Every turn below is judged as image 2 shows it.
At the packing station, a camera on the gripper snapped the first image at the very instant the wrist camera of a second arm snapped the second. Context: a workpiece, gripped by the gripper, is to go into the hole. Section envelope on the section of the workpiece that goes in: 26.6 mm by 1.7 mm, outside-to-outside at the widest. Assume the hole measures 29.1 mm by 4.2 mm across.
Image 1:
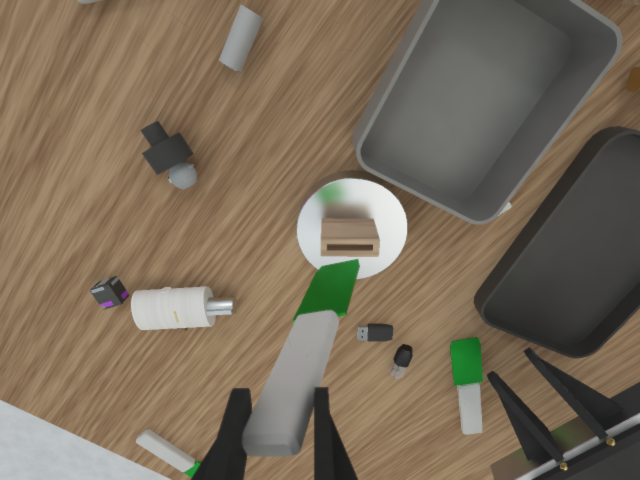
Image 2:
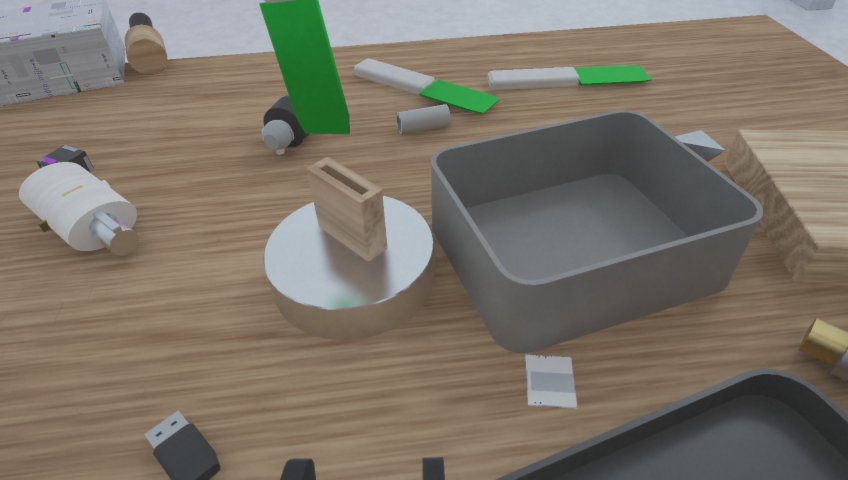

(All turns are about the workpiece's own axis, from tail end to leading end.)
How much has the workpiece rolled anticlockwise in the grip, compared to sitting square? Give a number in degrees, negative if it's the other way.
19
